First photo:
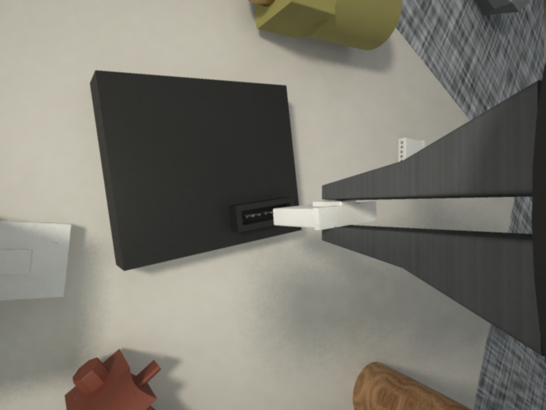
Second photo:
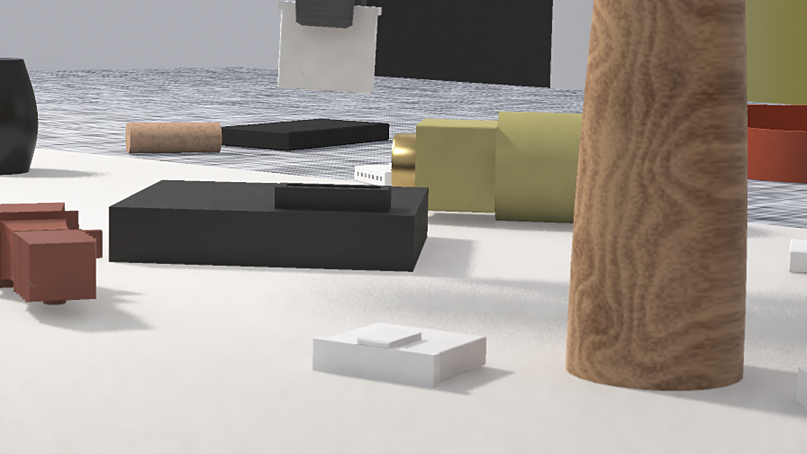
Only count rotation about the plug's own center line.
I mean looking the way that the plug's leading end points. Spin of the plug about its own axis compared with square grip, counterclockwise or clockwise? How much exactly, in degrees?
counterclockwise, 5°
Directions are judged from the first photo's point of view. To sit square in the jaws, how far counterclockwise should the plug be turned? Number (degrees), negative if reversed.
-5
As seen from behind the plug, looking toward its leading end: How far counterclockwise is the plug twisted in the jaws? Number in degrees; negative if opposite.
+5
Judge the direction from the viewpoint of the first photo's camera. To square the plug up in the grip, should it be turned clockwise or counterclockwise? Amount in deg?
clockwise, 5°
